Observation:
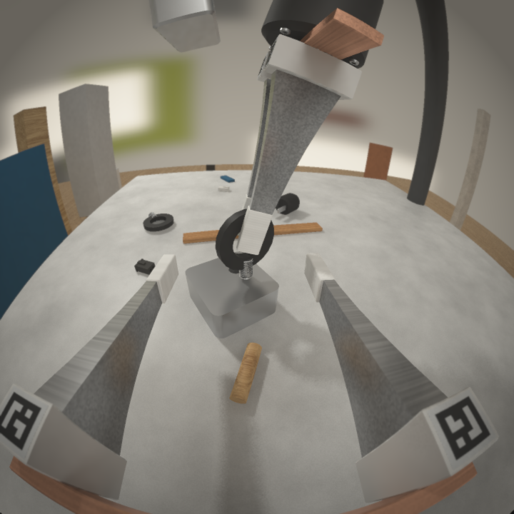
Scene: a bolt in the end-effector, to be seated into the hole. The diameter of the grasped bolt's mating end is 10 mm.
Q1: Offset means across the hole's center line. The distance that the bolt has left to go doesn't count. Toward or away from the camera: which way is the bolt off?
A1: Toward the camera
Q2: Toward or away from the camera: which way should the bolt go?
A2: Away from the camera
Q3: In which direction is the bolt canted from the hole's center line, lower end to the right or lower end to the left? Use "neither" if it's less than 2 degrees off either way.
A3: neither
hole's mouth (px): (236, 268)
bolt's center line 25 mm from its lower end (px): (246, 246)
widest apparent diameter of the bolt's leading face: 13 px
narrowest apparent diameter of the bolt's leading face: 8 px
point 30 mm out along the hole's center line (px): (235, 234)
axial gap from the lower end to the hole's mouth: 3 mm
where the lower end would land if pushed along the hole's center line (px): (245, 278)
